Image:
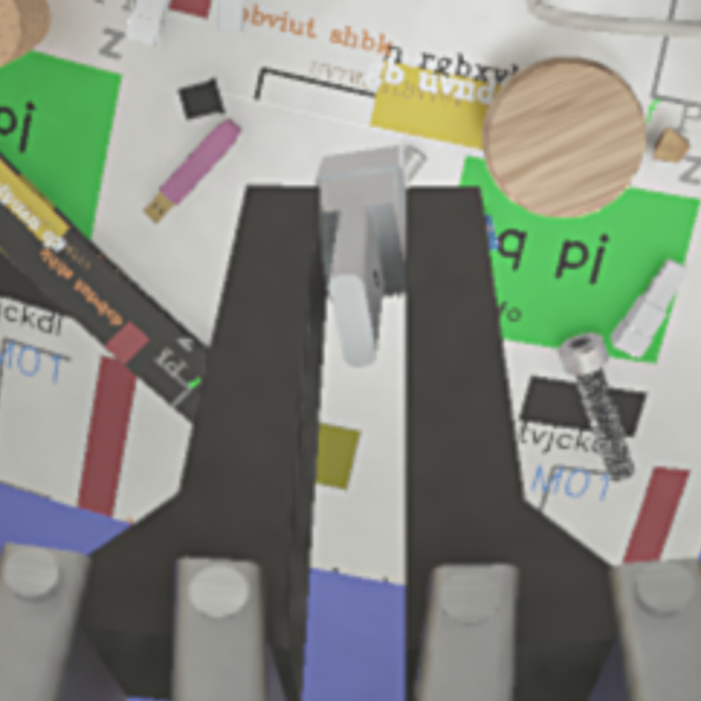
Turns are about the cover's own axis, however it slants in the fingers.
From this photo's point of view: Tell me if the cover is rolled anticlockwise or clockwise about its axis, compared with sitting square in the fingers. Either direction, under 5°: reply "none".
anticlockwise
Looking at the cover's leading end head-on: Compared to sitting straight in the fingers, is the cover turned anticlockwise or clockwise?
clockwise
